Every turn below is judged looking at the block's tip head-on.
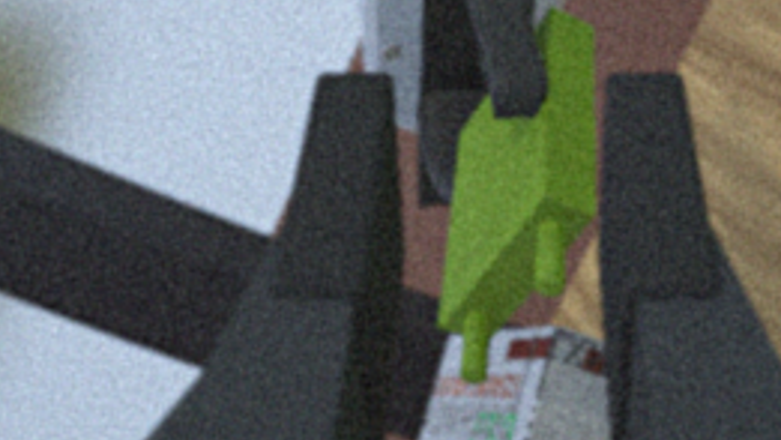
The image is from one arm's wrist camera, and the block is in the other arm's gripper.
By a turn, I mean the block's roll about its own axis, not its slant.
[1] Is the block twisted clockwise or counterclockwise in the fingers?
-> clockwise
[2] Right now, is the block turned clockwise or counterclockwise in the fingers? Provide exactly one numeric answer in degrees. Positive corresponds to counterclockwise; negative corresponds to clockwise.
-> -26
